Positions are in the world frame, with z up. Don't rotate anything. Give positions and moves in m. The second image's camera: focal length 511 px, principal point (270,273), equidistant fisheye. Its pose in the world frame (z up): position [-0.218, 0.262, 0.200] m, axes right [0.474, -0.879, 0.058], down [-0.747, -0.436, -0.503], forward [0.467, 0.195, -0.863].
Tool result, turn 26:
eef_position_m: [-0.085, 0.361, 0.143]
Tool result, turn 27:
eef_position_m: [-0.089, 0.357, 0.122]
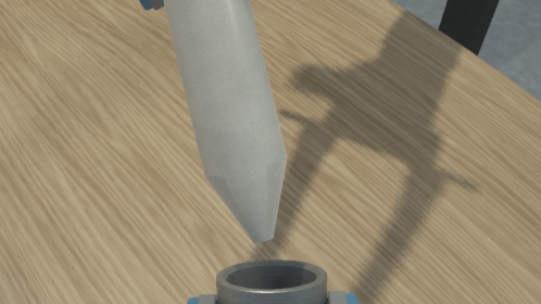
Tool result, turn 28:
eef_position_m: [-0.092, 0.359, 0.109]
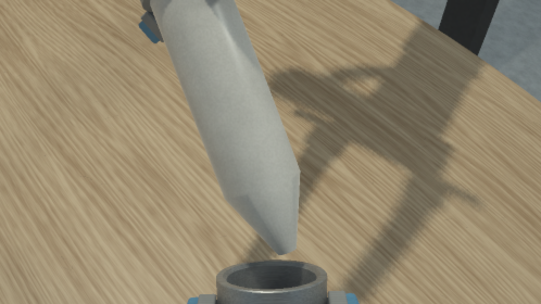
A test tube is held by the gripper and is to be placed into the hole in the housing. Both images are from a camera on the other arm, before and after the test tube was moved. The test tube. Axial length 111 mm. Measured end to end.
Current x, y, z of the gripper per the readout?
[-0.092, 0.359, 0.109]
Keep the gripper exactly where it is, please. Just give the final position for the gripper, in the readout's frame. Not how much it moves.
[-0.092, 0.359, 0.109]
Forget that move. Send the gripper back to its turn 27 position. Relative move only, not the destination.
[0.003, -0.002, 0.013]
